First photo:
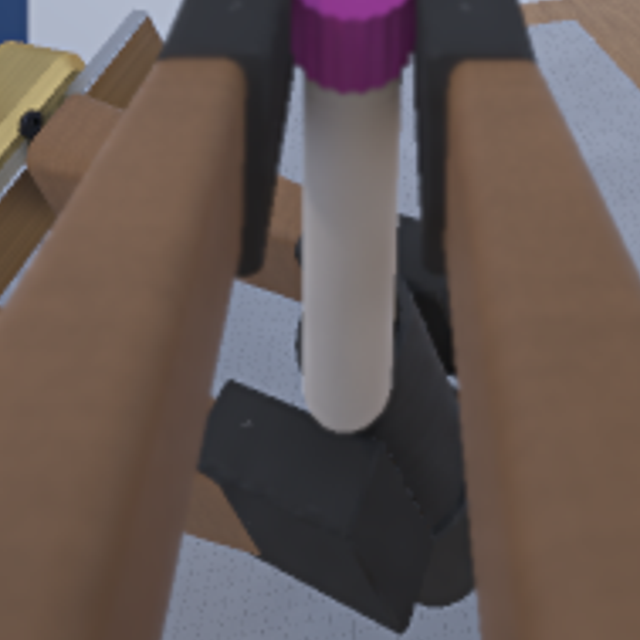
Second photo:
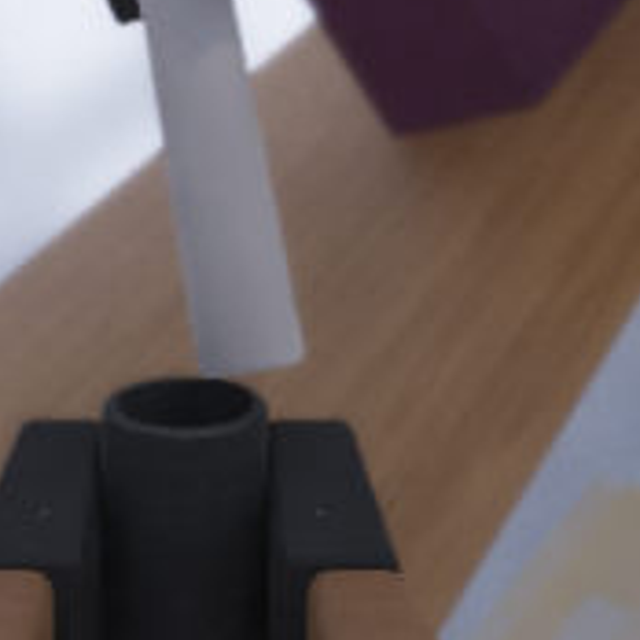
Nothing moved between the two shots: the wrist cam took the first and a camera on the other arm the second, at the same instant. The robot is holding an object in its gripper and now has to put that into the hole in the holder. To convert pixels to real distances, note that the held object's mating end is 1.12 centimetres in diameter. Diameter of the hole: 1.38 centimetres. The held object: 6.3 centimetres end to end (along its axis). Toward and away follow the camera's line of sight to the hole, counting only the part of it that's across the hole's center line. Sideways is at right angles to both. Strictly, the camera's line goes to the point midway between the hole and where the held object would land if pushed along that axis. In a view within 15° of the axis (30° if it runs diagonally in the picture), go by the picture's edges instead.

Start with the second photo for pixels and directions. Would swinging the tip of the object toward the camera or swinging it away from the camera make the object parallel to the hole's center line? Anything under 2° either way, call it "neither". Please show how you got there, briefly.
If it were straight, the object would be seen about 72° from end-on
It's seen about 89° from end-on
Its back end leans 89 - 72 = 17° away from the camera, so its tip points toward the camera
Final answer: away

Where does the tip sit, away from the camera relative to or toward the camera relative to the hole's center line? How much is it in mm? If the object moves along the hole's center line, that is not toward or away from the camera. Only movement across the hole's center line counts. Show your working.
The second photo: tip at (253, 370), hole at (184, 402)
The first photo: tip at (347, 383), hole at (352, 322)
Let g be the gap along the axis, d the offset away from the second photo's camera, and s the offset to the right in the second photo
s ≈ 7.1 mm
In the second photo it looks 3.0 mm out along the axis: 0.94 g + 0.33 d - 0.01 s = 3.0
In the first photo it looks -4.7 mm out along the axis: 0.61 g - 0.66 d - 0.43 s = -4.7
Solving: g = 1.8 mm, d = 4.2 mm
Final answer: away, 4.2 mm

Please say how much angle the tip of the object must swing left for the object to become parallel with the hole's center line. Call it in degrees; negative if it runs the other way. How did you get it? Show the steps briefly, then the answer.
Tip at (253, 370)
30 mm back along its center line: (203, 95)
If it were straight, that would be at (252, 83)
The difference has a component of 48.1 px left
At about 9.05 px/mm, that's 48.1 / 9.05 = 5.3 mm
Its back end leans asin(5.3 / 30) = 10° that way, so its tip points right
Final answer: 10

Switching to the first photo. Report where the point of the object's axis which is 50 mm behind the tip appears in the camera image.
(353, 63)

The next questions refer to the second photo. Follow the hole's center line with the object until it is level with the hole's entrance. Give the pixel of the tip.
(253, 388)

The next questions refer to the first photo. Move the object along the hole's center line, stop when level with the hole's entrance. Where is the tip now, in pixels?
(351, 393)
